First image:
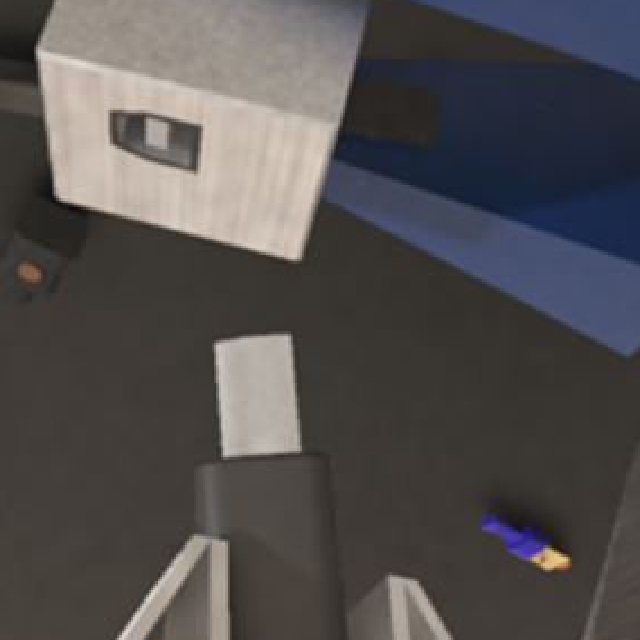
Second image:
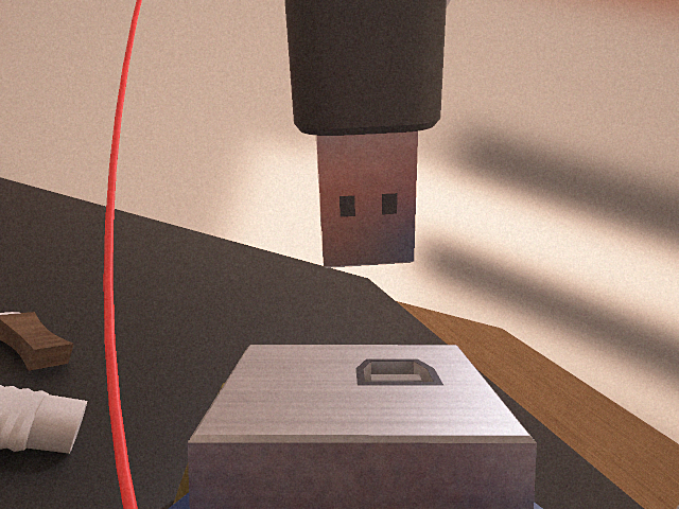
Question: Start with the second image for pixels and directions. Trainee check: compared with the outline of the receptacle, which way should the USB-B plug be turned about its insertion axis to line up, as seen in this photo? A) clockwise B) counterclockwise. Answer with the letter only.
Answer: A
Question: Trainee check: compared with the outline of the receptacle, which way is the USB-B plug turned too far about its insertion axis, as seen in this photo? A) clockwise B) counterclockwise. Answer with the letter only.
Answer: B
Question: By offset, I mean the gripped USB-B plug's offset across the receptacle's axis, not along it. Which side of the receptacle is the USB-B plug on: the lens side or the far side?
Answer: the lens side
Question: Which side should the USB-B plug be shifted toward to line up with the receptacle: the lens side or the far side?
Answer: the far side
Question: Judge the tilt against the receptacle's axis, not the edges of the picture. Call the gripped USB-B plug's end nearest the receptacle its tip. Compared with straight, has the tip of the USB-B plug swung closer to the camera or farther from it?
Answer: farther
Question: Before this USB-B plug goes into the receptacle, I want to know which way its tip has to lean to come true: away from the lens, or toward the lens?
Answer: Toward the lens
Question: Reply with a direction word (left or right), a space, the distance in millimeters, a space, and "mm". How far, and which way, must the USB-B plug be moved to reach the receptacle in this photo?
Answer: right 3.6 mm
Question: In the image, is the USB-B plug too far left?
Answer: Yes
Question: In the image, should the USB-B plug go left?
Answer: No
